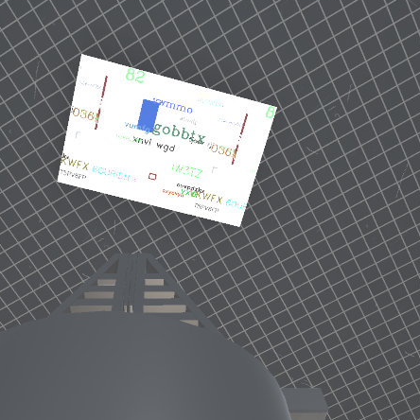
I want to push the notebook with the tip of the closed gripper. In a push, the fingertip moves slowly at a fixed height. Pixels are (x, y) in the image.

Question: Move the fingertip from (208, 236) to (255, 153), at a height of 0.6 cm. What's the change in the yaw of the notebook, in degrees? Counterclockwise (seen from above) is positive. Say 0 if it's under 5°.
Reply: 31
